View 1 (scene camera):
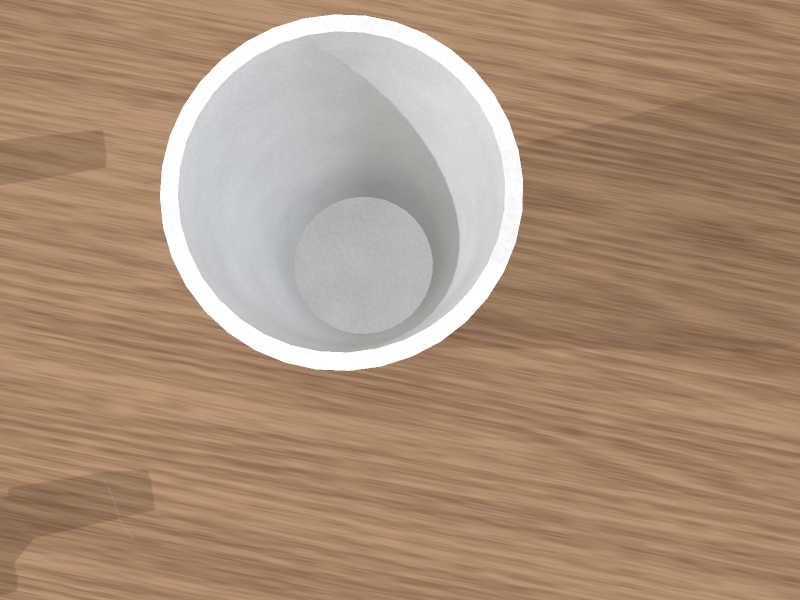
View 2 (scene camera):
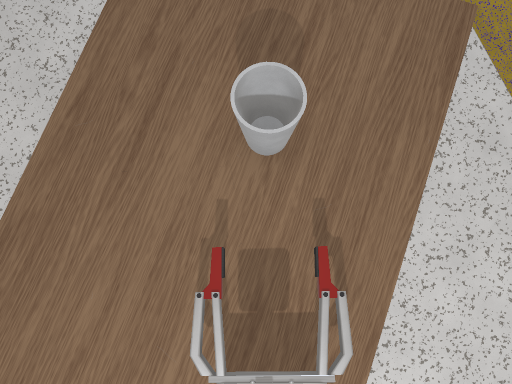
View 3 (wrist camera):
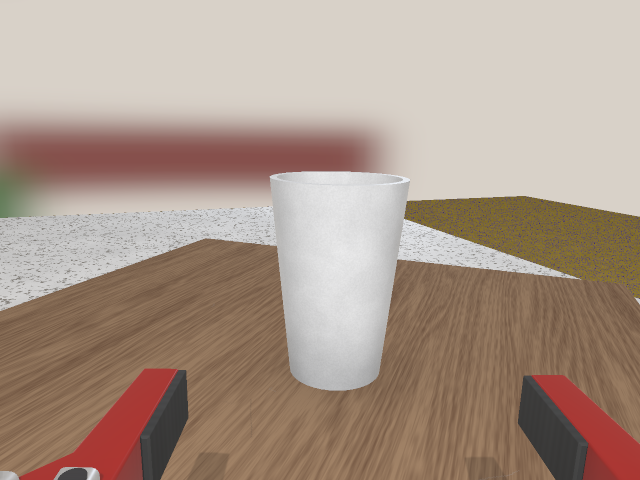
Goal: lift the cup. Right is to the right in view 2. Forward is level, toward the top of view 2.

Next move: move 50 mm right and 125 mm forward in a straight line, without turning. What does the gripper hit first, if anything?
The cup
